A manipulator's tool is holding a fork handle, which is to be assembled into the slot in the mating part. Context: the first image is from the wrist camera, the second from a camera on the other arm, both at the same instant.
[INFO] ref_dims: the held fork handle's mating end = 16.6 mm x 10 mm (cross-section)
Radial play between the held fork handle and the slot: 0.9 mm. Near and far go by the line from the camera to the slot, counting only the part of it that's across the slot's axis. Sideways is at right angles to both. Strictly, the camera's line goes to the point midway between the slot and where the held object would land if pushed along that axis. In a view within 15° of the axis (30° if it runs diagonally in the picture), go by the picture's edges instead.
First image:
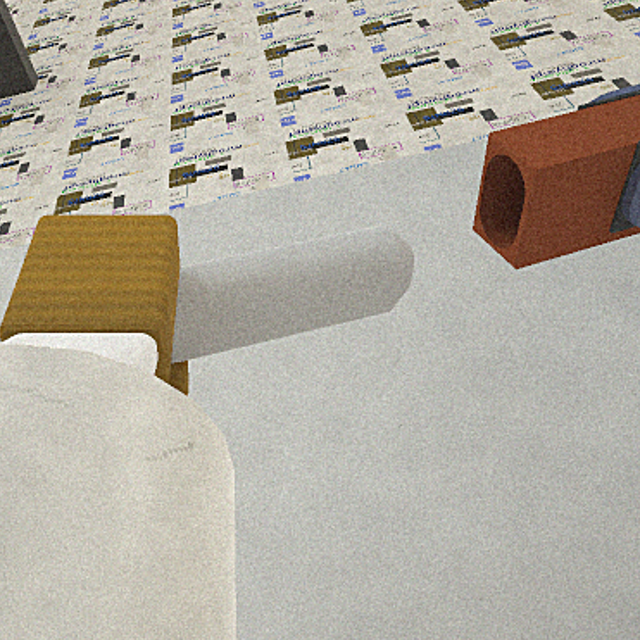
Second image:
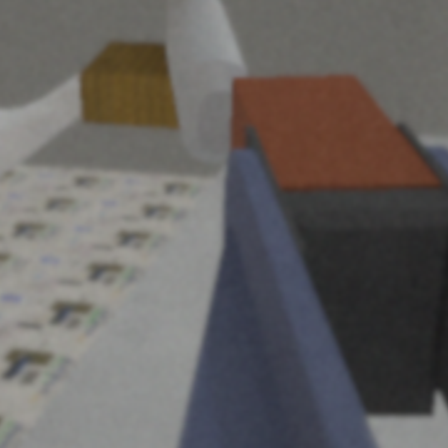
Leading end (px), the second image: [218, 122]

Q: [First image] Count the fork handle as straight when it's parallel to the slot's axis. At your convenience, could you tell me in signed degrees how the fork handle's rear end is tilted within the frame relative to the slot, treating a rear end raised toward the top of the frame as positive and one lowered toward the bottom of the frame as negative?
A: +3°
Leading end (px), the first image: [403, 265]

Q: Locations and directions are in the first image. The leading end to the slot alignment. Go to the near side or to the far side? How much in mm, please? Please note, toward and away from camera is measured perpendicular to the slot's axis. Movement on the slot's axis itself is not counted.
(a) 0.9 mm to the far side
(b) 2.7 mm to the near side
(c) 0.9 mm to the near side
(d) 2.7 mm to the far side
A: d
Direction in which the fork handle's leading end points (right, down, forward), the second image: [-0.06, 0.47, -0.88]
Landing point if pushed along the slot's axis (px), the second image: [238, 180]

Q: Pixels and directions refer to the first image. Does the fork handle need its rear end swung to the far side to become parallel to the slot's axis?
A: Yes
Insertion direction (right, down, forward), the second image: [-0.06, 0.40, -0.91]
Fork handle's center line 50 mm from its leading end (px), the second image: [191, 20]
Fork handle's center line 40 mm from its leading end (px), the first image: [184, 314]
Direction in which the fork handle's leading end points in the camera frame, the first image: [0.95, -0.22, 0.23]
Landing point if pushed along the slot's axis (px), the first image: [517, 233]
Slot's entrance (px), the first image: [501, 202]
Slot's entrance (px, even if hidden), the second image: [287, 157]

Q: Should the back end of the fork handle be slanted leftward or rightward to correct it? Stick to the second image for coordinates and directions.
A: It should be slanted leftward.

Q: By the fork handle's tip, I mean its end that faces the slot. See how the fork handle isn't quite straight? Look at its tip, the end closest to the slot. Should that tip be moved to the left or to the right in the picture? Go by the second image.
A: Right
